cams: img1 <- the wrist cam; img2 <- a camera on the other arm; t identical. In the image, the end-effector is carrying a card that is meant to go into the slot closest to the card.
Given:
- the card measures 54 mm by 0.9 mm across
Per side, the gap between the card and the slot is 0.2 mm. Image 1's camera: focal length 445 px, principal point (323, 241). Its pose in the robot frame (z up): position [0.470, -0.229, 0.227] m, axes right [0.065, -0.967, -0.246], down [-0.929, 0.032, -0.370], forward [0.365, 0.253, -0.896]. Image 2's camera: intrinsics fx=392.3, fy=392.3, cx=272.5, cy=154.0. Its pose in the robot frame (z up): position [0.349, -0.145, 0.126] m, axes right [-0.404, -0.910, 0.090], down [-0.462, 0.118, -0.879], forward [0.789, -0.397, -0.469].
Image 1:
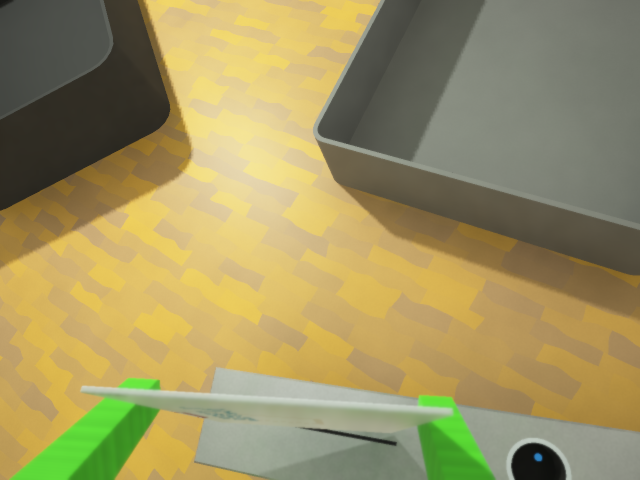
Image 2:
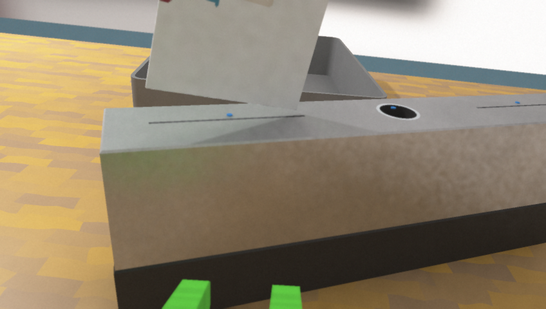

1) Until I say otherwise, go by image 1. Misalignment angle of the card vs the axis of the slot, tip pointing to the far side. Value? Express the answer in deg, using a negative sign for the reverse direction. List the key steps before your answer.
Tip at (305, 426)
50 mm back along its center line: (288, 416)
If it were straight, that would be at (240, 426)
The difference has a component of 46.2 px to the near side
At about 4.32 px/mm, that's 46.2 / 4.32 = 10.7 mm
Its rear end leans asin(10.7 / 50) = 12° that way, so its tip points to the far side
So: 12
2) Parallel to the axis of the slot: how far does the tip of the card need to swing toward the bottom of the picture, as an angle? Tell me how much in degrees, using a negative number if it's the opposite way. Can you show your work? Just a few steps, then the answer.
Tip at (305, 426)
50 mm back along its center line: (288, 416)
If it were straight, that would be at (240, 426)
The difference has a component of 9.6 px toward the top of the picture
At about 4.96 px/mm, that's 9.6 / 4.96 = 1.9 mm
Its rear end leans asin(1.9 / 50) = 2° that way, so its tip points toward the bottom of the picture
So: -2
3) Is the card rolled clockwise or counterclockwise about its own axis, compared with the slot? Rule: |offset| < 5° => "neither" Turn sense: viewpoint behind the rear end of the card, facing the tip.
counterclockwise
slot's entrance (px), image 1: (314, 428)
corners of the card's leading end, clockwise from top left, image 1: (226, 419), (385, 429), (385, 433), (225, 422)
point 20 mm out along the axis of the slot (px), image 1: (296, 429)
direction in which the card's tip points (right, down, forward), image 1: [0.03, 0.42, 0.91]
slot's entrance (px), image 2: (231, 119)
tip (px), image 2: (228, 100)
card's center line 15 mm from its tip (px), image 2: (238, 55)
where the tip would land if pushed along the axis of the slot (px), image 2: (227, 118)
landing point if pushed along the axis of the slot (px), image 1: (310, 426)
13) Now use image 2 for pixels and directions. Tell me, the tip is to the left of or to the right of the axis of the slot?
left
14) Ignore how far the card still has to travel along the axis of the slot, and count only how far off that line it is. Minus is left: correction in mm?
1.4 mm
